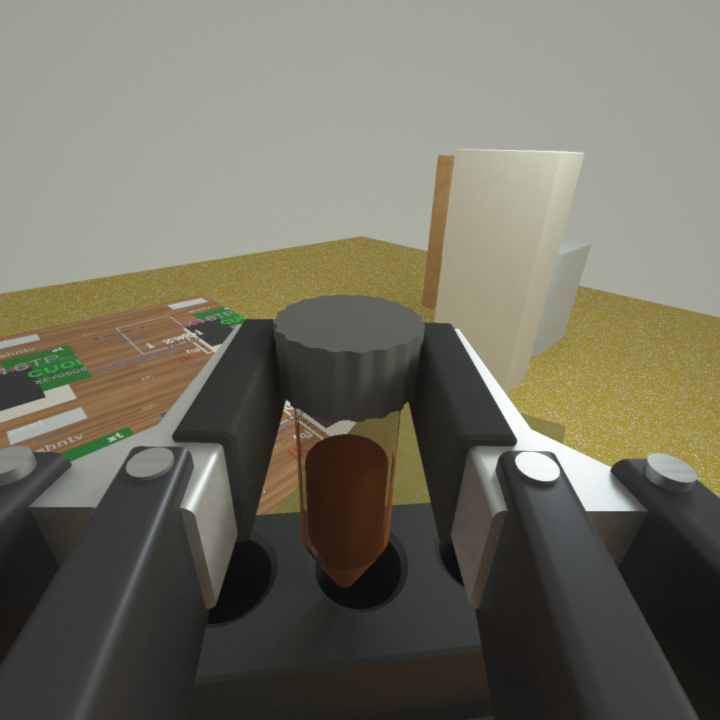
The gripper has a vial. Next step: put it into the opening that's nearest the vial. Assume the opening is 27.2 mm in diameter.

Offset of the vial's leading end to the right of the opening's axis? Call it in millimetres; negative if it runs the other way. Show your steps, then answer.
Tip at (344, 577), opening at (358, 561)
Gap along the axis ≈ 3.4 mm
Pushed straight in, it lands at (344, 585)
Its miss has a component of 13.1 px to the left
Scale that way ≈ 3.28 px/mm
Offset = 13.1 / 3.28 = 4.0 mm
Answer: -4.0
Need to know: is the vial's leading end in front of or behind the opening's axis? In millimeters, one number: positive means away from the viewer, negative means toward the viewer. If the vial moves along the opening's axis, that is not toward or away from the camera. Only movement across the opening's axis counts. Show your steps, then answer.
Tip at (344, 577), opening at (358, 561)
Gap along the axis ≈ 3.4 mm
Pushed straight in, it lands at (344, 585)
Its miss has a component of 24.3 px toward the viewer
Scale that way ≈ 3.11 px/mm
Offset = 24.3 / 3.11 = 7.8 mm
Answer: -7.8
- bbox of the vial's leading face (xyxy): [334, 568, 354, 587]
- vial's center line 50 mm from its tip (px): (347, 443)
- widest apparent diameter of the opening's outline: 87 px
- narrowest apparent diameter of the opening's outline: 80 px
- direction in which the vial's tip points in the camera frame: [-0.03, 0.88, 0.47]
